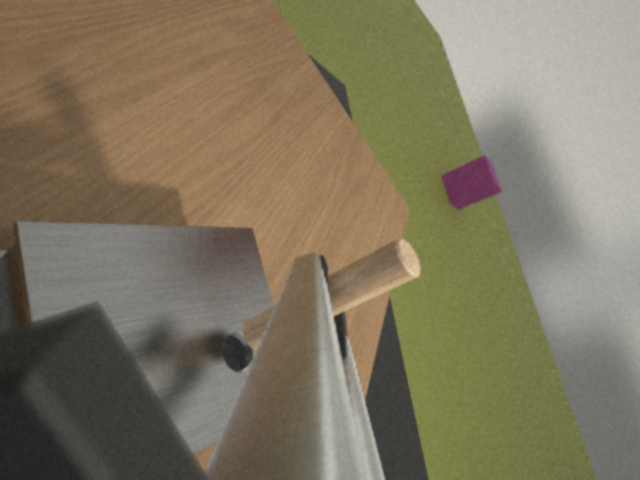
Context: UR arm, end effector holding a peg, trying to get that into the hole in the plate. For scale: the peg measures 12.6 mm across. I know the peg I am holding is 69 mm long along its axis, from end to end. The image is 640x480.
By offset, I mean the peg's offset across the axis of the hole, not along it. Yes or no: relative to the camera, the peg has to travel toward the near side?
Yes
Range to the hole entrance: 16.8 cm
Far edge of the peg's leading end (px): (263, 331)
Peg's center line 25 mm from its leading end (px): (302, 310)
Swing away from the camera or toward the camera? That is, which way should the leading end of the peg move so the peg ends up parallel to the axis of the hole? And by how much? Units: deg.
1.9 degrees away
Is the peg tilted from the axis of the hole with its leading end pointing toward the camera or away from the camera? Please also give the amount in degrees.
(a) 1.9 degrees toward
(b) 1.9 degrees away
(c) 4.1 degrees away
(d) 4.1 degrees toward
a
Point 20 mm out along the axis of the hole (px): (274, 340)
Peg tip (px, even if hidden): (254, 334)
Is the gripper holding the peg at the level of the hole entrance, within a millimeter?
No
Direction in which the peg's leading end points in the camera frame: [-0.74, 0.45, 0.50]
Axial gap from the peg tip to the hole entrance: 10.0 mm
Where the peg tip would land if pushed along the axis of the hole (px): (236, 340)
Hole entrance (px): (238, 351)
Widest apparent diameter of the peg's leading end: 29 px
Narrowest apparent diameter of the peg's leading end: 21 px
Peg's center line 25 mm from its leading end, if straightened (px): (303, 317)
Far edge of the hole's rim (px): (251, 347)
